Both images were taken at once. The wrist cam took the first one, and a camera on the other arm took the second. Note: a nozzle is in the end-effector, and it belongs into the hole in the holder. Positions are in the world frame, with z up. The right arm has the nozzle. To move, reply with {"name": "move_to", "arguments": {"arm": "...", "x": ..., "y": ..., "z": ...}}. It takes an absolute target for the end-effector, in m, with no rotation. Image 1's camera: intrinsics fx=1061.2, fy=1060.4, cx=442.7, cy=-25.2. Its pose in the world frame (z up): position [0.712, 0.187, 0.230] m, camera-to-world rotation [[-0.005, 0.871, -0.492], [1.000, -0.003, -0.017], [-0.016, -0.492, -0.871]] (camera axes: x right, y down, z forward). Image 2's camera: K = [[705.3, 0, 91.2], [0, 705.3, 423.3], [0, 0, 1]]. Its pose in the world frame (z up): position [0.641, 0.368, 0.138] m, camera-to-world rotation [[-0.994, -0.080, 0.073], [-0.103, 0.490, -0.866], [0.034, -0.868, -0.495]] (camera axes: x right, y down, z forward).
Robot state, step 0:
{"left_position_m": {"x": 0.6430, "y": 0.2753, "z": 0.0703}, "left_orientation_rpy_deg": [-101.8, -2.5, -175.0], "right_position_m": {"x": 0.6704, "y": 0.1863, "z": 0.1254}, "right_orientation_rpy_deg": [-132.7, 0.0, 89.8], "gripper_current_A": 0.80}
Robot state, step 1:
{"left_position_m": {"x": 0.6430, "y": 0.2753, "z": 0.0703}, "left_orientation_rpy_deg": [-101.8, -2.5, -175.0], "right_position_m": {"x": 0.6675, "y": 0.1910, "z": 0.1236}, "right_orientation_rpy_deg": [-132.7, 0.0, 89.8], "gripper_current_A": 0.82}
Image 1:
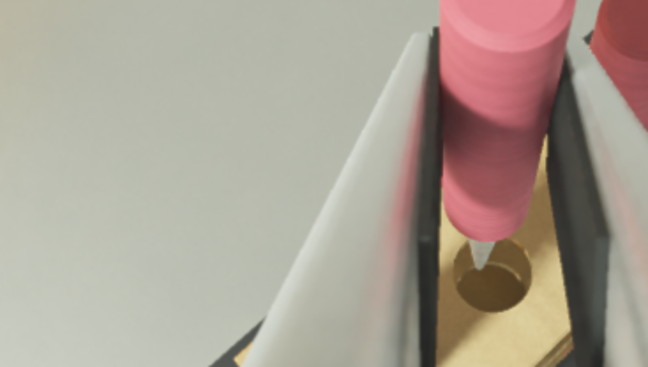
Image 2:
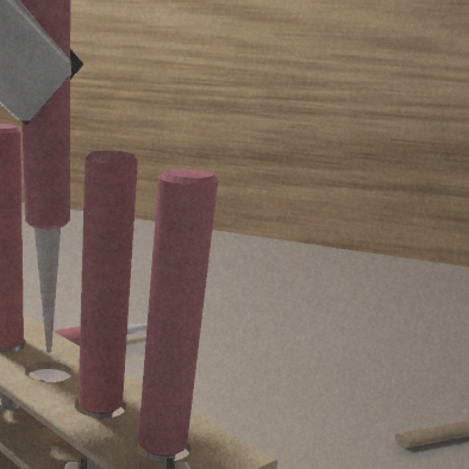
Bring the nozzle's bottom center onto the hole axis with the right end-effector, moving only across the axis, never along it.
{"name": "move_to", "arguments": {"arm": "right", "x": 0.6672, "y": 0.1933, "z": 0.1236}}
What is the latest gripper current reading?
0.82 A
